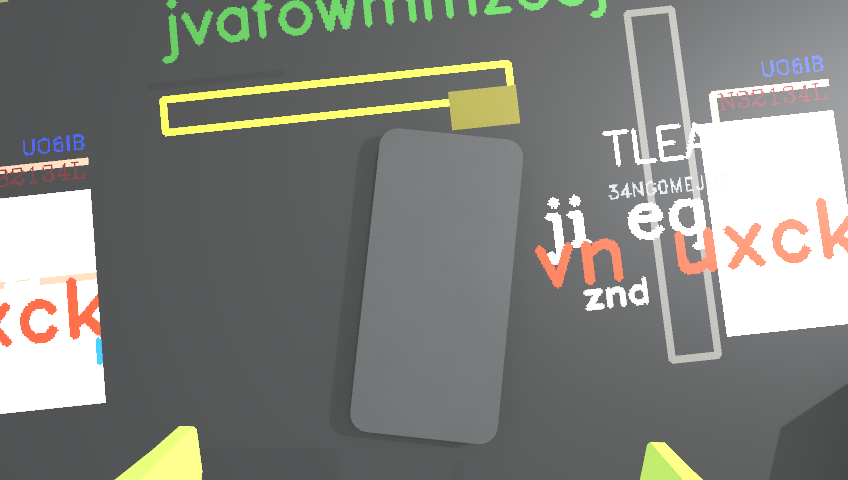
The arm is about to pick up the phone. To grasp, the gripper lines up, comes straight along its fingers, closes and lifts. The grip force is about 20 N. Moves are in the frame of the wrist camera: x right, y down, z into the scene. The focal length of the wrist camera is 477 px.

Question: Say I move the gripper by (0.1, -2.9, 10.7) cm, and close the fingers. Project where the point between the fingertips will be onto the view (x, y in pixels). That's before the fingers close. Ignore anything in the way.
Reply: (424, 285)

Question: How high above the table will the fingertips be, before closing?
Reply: 0.8 cm

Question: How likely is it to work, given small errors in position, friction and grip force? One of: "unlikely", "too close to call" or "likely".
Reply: too close to call
